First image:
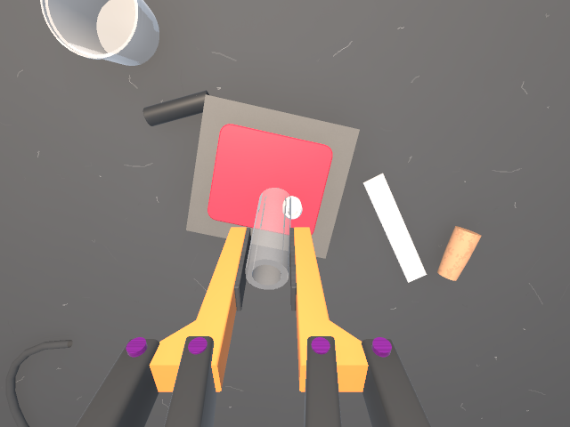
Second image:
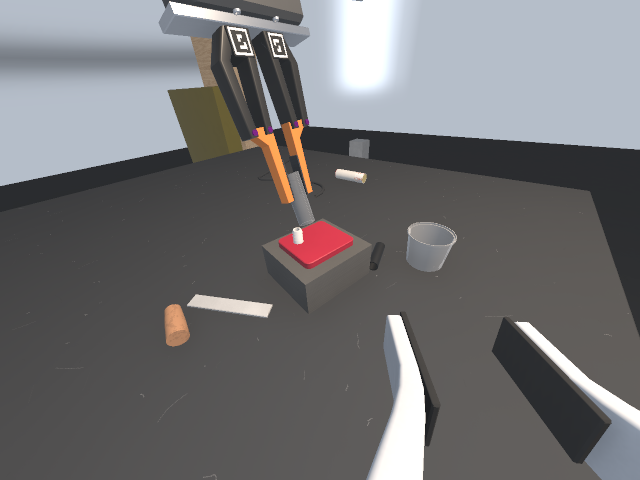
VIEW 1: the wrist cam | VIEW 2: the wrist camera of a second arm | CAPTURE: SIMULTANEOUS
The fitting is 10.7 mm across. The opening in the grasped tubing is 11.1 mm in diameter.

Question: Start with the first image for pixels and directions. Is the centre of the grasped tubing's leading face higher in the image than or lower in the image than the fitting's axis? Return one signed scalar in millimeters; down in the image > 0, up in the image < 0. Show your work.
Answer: Leading end at (275, 201), fitting at (292, 211)
Gap along the axis ≈ 5.5 mm
Pushed straight on, it lands at (275, 199)
Its miss has a component of 12.2 px up in the image
Scale that way ≈ 1.86 px/mm
Offset = 12.2 / 1.86 = 6.6 mm
Final answer: -6.6
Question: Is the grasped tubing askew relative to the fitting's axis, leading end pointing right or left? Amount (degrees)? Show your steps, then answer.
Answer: Leading end at (275, 201)
30 mm back along its center line: (270, 240)
If it were straight, that would be at (273, 216)
The difference has a component of 2.9 px left
At about 2.4 px/mm, that's 2.9 / 2.4 = 1.2 mm
Its tail end leans asin(1.2 / 30) = 2° that way, so its leading end points right
Final answer: right, 2 degrees
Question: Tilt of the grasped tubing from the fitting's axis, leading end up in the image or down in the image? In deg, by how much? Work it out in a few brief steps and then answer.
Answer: Leading end at (275, 201)
30 mm back along its center line: (270, 240)
If it were straight, that would be at (273, 216)
The difference has a component of 25.9 px down in the image
At about 2.3 px/mm, that's 25.9 / 2.3 = 11.3 mm
Its tail end leans asin(11.3 / 30) = 22° that way, so its leading end points up in the image
Final answer: up, 22 degrees
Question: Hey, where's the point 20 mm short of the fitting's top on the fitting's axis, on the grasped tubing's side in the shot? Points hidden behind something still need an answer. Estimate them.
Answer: (293, 221)
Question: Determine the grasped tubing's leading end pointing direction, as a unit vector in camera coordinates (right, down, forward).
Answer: [0.04, -0.59, 0.81]
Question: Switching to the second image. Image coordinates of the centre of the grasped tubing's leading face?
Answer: (307, 222)
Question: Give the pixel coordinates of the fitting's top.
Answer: (297, 229)
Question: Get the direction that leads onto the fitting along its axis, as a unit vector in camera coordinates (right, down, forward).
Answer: [0.05, 0.82, 0.57]
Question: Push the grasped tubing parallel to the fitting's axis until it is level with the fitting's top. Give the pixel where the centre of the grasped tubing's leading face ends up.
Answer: (307, 227)
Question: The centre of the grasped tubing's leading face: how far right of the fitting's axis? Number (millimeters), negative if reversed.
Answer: 10.9
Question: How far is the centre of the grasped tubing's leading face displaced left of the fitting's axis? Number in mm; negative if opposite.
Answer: -10.9
